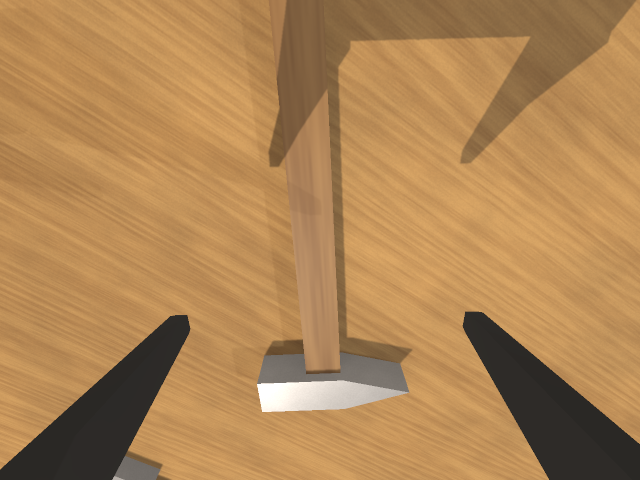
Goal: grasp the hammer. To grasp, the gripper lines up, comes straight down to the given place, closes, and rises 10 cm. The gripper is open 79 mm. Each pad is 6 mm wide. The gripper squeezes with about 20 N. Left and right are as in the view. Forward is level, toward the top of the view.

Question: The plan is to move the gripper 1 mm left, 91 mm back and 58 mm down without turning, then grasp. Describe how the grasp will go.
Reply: It slips out as the fingers close.

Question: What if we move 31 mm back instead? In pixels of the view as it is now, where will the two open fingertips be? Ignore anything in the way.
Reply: (203, 400) and (447, 398)
